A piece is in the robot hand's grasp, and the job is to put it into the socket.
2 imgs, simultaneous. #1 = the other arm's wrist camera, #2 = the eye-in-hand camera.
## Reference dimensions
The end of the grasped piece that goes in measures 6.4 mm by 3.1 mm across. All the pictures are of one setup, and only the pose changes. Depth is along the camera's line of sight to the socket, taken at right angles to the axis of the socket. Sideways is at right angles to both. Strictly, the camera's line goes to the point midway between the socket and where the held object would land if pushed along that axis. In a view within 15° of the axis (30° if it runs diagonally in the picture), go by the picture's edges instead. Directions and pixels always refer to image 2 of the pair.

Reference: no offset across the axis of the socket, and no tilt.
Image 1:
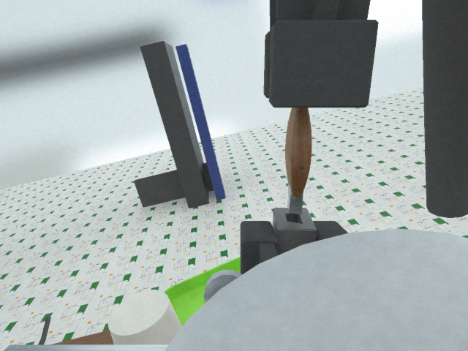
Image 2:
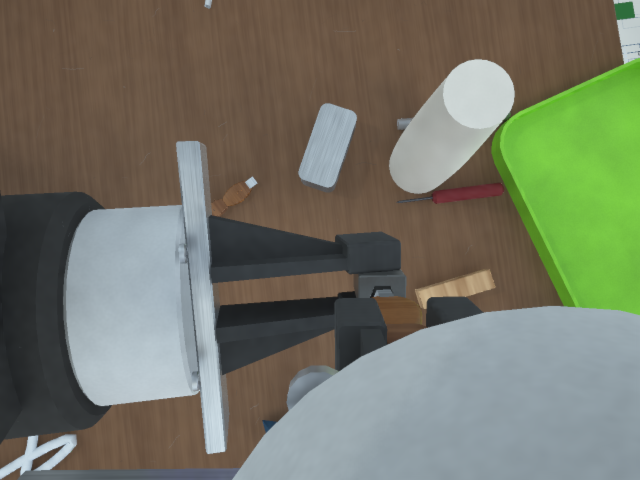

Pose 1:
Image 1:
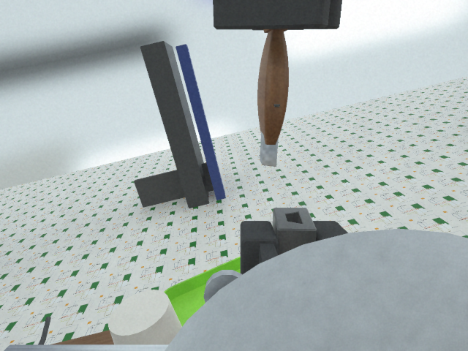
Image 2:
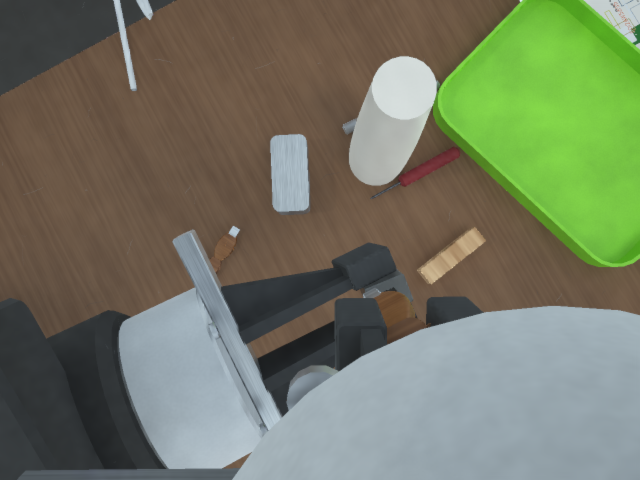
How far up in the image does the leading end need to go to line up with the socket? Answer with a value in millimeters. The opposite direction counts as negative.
-5.0
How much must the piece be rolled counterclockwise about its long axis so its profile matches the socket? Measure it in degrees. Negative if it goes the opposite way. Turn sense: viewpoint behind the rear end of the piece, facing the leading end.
-5

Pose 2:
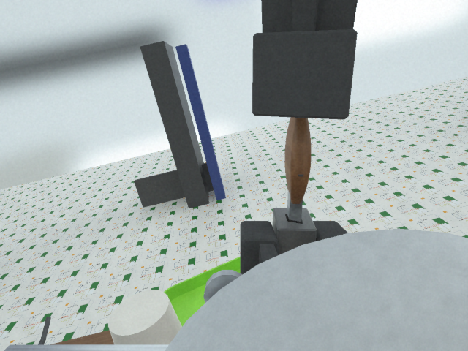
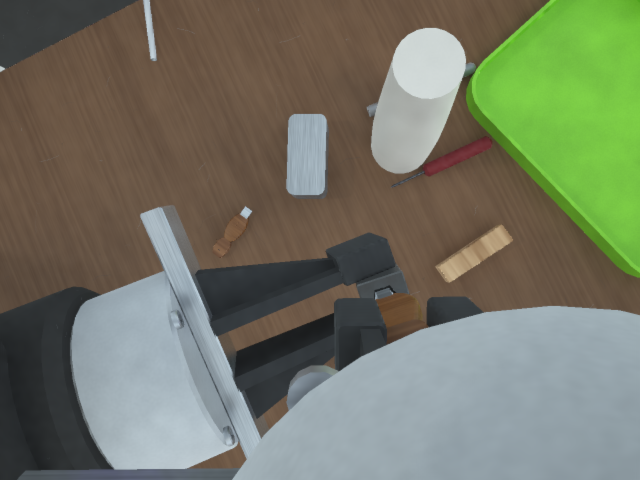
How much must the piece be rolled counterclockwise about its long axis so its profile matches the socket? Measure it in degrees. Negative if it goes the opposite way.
0

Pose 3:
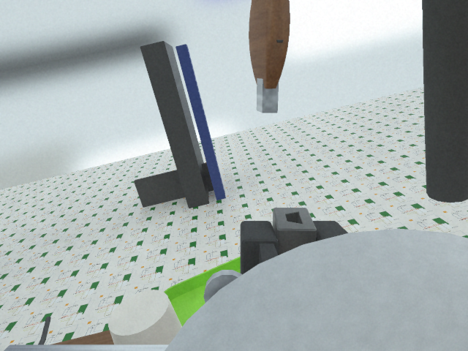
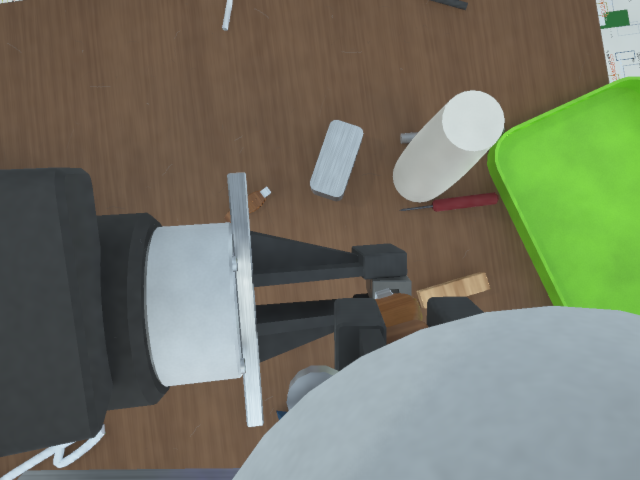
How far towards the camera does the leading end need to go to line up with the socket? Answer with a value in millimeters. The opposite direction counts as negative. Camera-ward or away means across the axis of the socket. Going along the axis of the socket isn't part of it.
-11.0
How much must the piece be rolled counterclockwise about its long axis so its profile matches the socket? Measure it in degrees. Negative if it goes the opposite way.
-16
